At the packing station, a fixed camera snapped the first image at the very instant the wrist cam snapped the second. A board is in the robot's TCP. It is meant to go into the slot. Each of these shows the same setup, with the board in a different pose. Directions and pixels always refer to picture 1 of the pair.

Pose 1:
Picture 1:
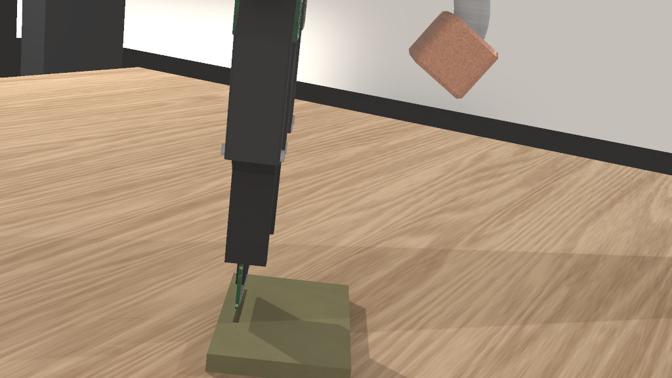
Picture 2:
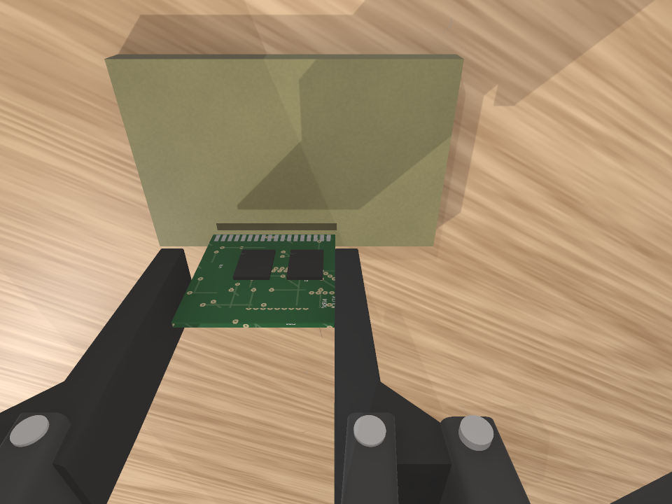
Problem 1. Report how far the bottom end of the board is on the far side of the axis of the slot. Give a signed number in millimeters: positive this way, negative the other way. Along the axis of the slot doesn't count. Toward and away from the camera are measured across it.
0.0
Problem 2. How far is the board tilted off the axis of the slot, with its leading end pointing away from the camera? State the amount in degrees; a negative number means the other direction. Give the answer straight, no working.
0
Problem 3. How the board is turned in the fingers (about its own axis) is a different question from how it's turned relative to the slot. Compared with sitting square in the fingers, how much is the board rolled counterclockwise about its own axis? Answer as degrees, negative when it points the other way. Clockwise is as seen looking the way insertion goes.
0
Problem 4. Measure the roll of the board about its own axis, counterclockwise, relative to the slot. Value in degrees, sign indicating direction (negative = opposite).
0
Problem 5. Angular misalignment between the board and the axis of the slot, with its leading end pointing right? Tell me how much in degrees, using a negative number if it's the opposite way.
0
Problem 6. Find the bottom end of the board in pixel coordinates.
(241, 292)
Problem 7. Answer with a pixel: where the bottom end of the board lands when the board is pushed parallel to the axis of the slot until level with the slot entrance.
(240, 305)

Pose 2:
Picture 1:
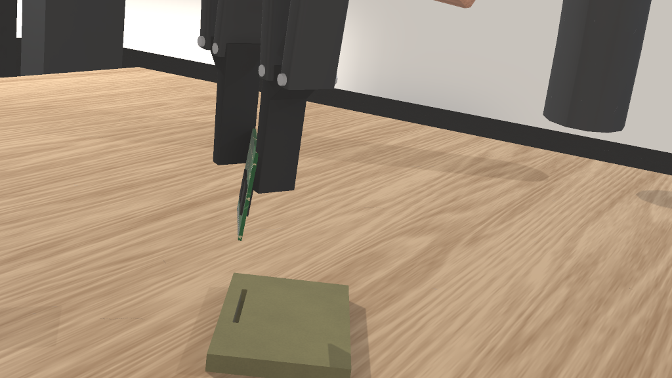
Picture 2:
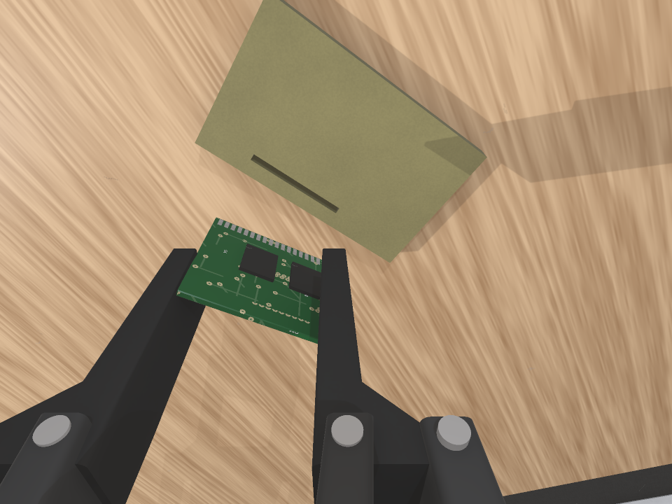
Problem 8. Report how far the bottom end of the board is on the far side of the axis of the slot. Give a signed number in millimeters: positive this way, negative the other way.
-0.2
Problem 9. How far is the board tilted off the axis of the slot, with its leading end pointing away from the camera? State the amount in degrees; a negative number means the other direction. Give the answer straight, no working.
4
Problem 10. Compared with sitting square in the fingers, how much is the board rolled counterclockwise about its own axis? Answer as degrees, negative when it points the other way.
-26
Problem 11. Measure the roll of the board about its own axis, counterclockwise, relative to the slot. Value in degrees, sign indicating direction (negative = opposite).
7
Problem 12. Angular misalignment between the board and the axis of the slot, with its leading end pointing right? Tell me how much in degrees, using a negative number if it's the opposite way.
-6
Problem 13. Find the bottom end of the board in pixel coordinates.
(239, 224)
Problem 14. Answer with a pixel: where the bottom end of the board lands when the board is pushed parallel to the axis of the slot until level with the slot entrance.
(231, 304)
